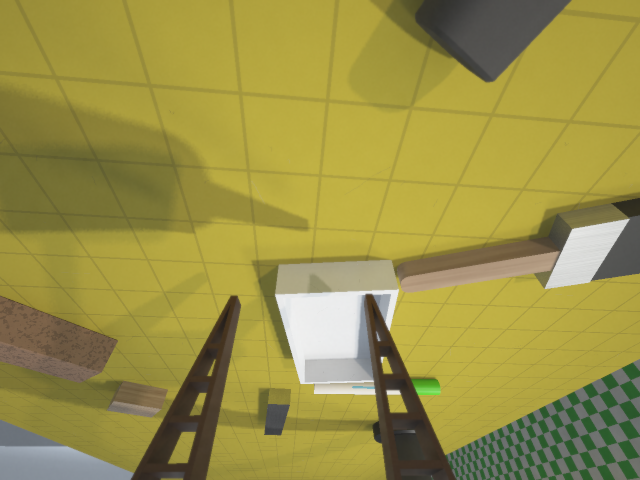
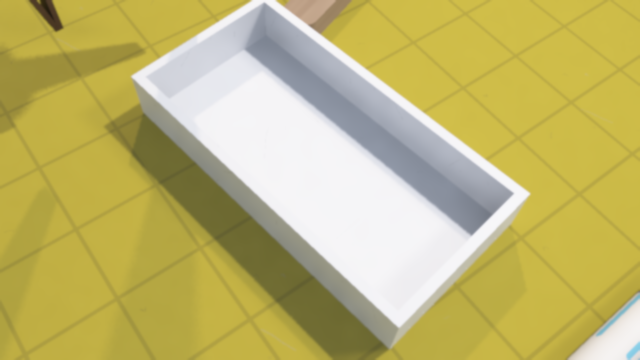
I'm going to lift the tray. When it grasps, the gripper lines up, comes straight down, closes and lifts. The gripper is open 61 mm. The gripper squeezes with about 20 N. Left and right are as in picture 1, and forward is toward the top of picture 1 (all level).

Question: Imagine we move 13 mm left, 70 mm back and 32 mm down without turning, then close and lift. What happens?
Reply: It's held firmly, and lifts cleanly.

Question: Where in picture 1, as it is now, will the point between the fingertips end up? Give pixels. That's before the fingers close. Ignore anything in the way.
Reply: (290, 317)

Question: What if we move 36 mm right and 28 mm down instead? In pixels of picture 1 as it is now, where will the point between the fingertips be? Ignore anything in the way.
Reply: (368, 257)

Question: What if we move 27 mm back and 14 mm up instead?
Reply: (303, 351)

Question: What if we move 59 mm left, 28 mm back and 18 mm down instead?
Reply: (207, 301)

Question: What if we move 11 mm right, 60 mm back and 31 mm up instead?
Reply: (323, 407)
